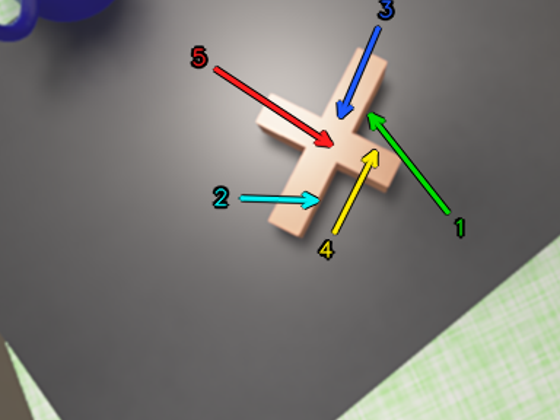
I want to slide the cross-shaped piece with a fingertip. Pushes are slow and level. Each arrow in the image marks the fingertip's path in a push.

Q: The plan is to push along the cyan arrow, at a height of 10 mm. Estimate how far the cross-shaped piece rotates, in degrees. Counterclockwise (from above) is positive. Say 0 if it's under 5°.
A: 24
